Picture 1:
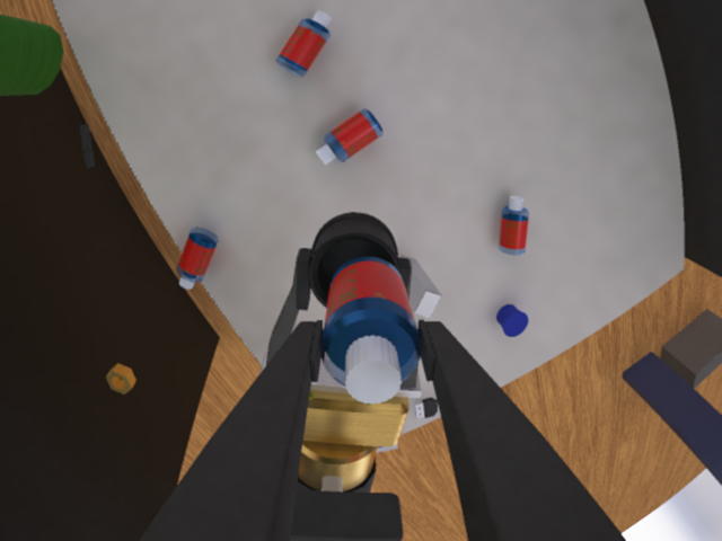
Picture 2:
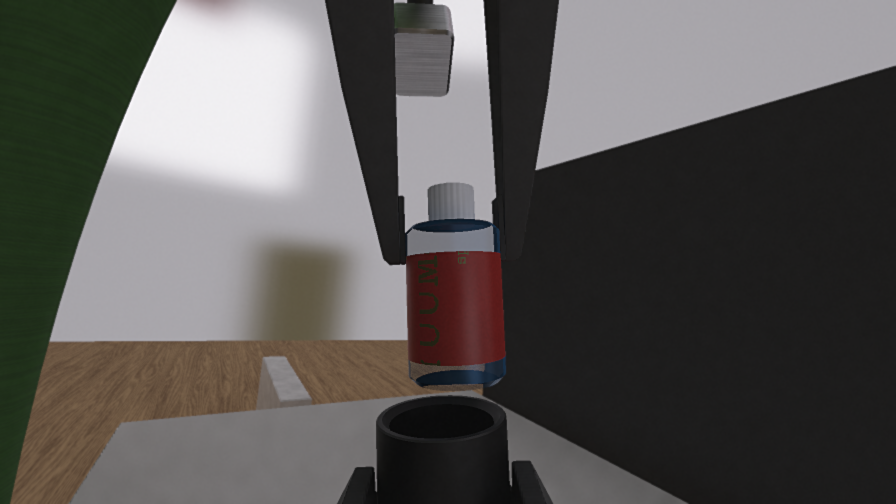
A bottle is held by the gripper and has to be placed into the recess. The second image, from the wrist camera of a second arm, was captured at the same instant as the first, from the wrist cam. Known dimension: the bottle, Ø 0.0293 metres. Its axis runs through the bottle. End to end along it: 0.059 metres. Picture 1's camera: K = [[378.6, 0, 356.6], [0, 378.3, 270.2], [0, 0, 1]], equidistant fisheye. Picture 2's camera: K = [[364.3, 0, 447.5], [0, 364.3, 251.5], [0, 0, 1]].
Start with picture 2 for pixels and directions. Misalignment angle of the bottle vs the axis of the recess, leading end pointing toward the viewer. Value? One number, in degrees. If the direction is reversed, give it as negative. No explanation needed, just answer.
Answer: 0
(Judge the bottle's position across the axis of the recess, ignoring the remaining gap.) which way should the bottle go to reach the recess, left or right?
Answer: left
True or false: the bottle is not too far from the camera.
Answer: True
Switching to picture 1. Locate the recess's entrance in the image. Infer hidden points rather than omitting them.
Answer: (354, 276)
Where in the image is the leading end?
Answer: (367, 289)
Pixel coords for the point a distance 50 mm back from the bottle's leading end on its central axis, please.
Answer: (372, 363)
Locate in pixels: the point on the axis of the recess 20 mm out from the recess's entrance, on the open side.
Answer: (354, 297)
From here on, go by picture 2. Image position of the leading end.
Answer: (457, 379)
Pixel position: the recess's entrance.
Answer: (441, 414)
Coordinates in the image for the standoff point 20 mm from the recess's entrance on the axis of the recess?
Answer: (439, 346)
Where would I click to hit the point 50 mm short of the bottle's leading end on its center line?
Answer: (451, 216)
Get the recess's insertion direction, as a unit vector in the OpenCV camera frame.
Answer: [0.04, 1.00, -0.09]
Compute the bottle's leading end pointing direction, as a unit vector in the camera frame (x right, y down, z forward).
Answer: [0.03, 0.99, -0.10]
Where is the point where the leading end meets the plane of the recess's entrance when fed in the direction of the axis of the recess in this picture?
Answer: (458, 414)
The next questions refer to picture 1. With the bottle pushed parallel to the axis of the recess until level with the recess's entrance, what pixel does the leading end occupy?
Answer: (366, 279)
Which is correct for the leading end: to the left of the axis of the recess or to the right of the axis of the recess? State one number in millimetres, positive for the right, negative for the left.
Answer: +5.0
